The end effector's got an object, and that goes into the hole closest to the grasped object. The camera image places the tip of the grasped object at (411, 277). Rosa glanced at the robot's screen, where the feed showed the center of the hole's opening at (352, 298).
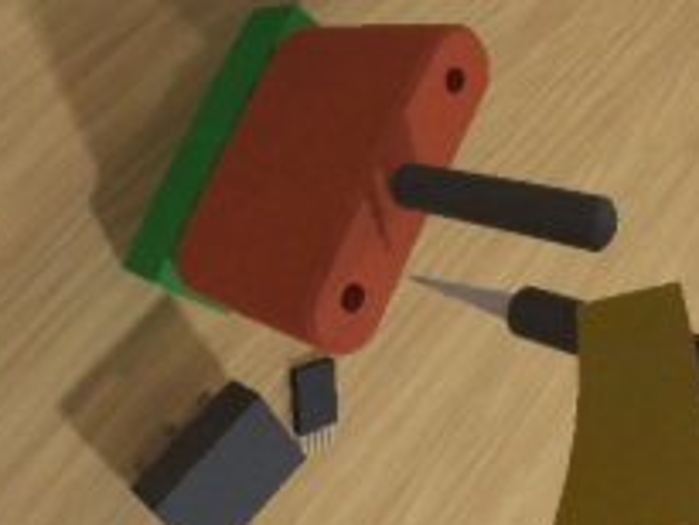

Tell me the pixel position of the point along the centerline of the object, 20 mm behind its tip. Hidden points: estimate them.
(497, 303)
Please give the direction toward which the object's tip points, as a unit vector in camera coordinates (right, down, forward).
[-0.78, -0.28, 0.56]
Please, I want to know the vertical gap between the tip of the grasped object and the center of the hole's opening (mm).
4.4
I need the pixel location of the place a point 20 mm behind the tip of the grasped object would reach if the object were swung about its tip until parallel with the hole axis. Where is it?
(497, 303)
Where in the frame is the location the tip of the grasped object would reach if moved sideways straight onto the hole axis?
(369, 304)
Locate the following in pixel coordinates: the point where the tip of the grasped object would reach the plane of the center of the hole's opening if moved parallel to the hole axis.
(394, 272)
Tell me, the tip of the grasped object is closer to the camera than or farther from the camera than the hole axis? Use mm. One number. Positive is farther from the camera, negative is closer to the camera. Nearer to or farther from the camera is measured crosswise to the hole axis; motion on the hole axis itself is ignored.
7.9
